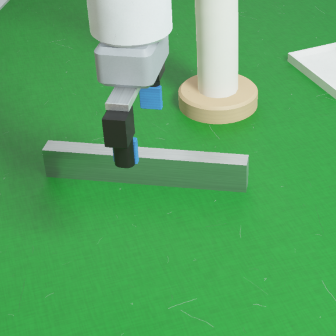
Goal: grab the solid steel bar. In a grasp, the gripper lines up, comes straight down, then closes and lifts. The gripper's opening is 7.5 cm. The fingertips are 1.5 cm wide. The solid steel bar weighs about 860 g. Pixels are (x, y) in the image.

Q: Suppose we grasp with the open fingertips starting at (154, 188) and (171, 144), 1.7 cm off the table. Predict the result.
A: It's held firmly, and lifts cleanly.
